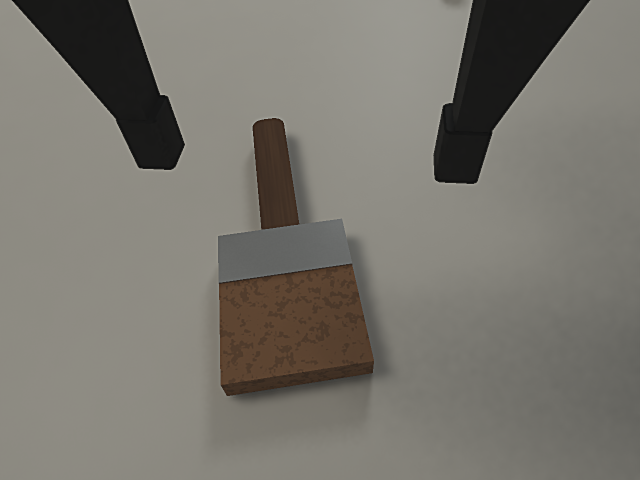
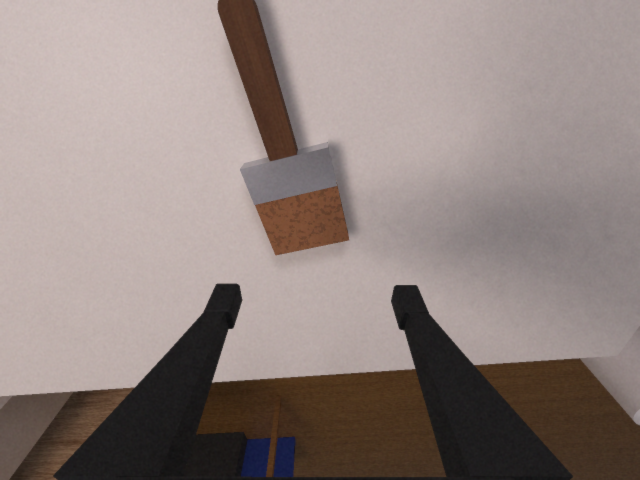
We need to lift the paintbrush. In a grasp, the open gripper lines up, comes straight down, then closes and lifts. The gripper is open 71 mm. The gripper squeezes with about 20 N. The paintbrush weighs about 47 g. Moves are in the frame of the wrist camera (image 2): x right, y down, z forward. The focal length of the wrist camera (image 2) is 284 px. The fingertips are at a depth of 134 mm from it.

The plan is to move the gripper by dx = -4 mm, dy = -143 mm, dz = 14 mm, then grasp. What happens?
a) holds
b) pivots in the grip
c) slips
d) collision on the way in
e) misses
d
